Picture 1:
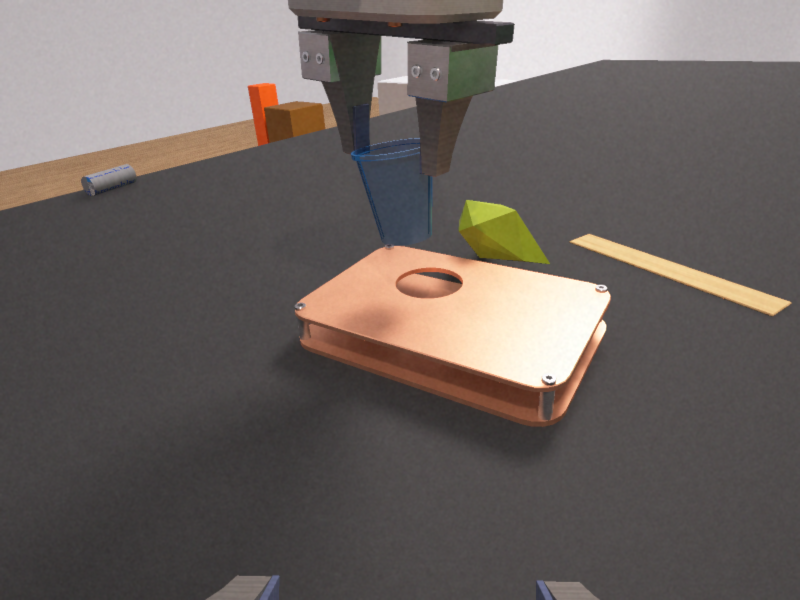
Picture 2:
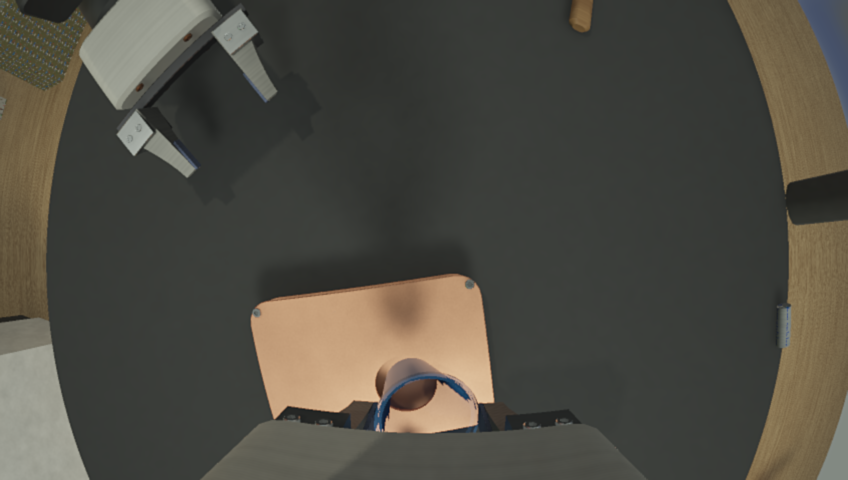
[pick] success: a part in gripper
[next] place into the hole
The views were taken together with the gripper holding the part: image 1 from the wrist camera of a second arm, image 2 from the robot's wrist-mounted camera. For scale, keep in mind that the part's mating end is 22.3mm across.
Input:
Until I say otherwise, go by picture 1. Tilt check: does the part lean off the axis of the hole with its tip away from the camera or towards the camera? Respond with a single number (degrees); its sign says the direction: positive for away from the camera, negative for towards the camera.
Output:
-4

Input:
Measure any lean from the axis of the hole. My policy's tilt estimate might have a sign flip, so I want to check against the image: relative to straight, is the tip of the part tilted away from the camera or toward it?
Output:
The tip is tilted toward the camera.

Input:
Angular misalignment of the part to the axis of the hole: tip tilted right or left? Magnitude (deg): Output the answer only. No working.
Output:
right, 6°

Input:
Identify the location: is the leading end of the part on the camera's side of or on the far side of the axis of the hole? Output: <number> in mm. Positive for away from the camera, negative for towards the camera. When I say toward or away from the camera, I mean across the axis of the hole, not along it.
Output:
-7.8
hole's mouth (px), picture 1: (429, 282)
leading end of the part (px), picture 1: (406, 236)
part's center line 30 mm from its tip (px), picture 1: (396, 168)
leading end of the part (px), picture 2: (411, 381)
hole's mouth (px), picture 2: (406, 384)
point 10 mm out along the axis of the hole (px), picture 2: (406, 391)
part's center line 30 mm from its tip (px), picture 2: (423, 411)
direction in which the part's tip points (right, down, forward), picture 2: [-0.18, 0.06, 0.98]
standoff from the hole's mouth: 26.7 mm
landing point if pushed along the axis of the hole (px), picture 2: (410, 363)
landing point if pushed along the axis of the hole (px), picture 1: (409, 290)

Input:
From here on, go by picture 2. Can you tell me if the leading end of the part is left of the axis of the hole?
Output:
no

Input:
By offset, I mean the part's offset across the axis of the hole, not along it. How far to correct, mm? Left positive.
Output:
2.5 mm
